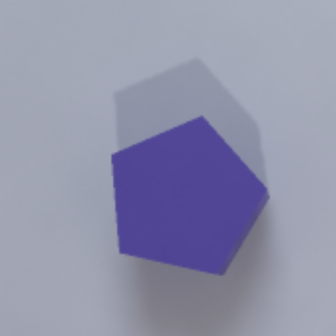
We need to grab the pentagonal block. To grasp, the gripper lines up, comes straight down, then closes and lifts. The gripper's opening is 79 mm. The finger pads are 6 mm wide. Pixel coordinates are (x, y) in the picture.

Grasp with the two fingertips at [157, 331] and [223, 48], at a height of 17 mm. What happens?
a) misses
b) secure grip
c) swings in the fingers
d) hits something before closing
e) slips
b
